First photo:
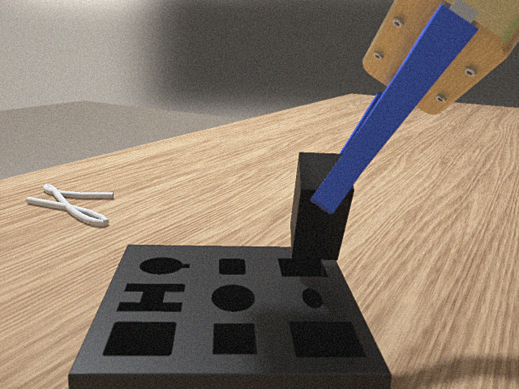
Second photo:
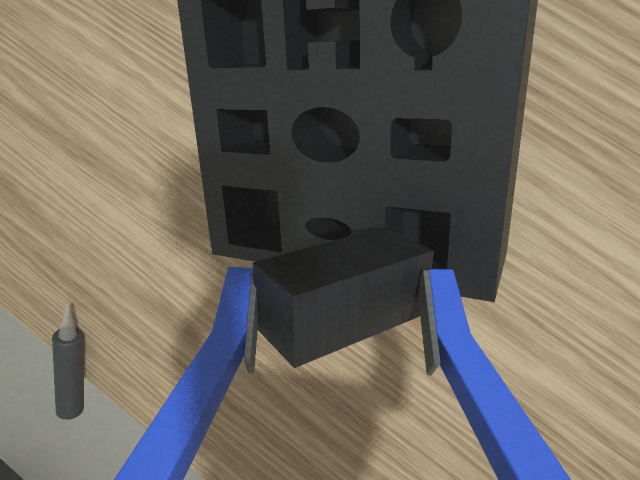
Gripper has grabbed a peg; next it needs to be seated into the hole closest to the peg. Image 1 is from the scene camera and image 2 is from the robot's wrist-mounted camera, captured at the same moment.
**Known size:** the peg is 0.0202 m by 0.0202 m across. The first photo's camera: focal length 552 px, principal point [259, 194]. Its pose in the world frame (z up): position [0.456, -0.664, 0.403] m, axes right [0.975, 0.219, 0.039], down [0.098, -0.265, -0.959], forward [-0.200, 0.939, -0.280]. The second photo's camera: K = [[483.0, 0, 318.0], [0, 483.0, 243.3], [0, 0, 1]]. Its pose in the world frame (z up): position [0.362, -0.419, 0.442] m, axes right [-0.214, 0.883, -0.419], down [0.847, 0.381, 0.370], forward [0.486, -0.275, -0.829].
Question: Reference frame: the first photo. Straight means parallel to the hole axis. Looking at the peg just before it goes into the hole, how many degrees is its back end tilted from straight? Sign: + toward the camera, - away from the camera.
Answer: +31°
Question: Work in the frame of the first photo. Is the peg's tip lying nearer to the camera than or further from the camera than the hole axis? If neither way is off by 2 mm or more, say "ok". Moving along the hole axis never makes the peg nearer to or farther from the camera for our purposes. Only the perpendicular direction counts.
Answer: ok
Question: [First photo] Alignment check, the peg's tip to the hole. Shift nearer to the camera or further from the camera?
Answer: nearer
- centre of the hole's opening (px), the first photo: [302, 267]
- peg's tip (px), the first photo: [313, 241]
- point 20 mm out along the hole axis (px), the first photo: [304, 225]
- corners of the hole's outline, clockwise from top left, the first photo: [277, 258], [320, 258], [328, 277], [281, 276]
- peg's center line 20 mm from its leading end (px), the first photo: [318, 212]
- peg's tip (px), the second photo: [405, 269]
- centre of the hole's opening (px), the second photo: [415, 240]
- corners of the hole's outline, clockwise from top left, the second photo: [385, 206], [451, 213], [446, 274], [384, 264]
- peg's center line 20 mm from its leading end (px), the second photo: [351, 287]
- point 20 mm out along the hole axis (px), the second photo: [397, 266]
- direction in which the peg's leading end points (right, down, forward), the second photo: [0.83, -0.22, 0.51]
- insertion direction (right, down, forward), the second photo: [0.42, -0.37, 0.83]
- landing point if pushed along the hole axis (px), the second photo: [415, 252]
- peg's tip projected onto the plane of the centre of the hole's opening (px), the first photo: [311, 267]
